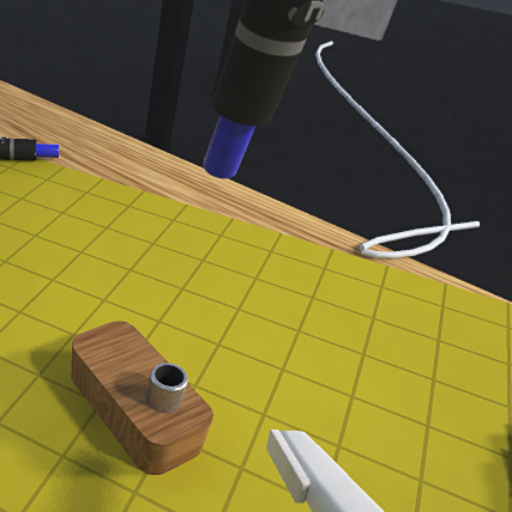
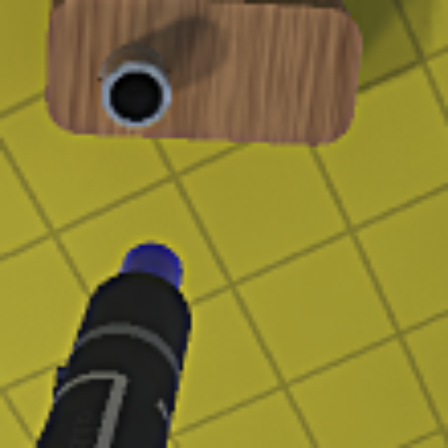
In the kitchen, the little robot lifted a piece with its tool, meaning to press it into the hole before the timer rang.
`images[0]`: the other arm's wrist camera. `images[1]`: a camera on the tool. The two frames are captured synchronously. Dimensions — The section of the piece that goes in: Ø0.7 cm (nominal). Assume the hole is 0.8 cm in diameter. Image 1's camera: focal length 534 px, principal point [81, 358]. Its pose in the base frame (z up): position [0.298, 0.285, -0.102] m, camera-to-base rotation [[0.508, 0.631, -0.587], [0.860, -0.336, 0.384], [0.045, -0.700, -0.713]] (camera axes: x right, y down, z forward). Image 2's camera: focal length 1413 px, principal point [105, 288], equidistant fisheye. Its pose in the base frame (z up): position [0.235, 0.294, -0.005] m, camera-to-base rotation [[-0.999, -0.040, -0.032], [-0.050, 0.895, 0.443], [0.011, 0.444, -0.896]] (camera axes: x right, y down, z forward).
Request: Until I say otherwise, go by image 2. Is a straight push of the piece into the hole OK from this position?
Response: Not yet. Swing the piece's rear end 9° to the right, pivoting on its leading end. Then slide it straight in.

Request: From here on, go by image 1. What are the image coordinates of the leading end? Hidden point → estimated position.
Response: [219, 168]

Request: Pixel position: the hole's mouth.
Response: [169, 375]

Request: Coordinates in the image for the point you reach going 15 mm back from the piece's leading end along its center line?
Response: [247, 96]

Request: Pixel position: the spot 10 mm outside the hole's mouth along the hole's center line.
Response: [175, 350]

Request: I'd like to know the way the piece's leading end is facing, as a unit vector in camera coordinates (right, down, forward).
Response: [-0.13, 0.59, 0.79]

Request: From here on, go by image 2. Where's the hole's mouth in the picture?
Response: [136, 96]

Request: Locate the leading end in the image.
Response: [152, 269]

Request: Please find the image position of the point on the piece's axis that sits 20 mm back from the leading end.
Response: [129, 352]

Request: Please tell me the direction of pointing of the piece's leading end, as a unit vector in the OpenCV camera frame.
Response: [0.15, -0.44, 0.89]

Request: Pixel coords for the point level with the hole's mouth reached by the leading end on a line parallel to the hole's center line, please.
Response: [135, 96]

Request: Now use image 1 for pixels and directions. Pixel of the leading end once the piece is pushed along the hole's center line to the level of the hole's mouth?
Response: [169, 375]

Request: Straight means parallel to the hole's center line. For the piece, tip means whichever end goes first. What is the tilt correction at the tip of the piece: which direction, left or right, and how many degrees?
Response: Right, 7°

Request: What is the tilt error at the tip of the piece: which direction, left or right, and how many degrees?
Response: Left, 7°
